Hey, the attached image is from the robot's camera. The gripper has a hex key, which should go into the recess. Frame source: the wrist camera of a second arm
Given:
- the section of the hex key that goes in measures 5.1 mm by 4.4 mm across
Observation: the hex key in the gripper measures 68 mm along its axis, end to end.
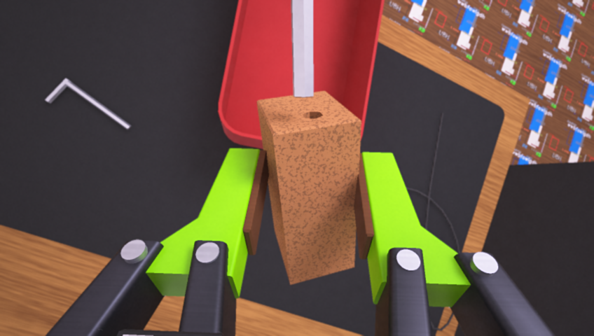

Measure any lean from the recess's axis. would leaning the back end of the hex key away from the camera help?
no

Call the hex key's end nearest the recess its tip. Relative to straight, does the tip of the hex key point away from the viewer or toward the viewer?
toward

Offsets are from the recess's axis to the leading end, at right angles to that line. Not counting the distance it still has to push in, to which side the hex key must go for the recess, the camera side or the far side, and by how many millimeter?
To the far side, 3.5 mm.

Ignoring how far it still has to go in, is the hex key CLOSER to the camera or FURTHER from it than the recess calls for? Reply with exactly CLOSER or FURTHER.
CLOSER

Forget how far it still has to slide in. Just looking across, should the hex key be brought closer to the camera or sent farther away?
farther away

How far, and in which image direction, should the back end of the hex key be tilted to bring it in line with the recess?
2.2° to the left

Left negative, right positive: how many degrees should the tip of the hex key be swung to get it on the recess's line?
2.2°

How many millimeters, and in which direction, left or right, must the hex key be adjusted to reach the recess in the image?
2.1 mm, right

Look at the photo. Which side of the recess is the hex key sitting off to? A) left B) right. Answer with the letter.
A

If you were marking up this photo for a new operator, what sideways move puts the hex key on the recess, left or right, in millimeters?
Right, 2.1 mm
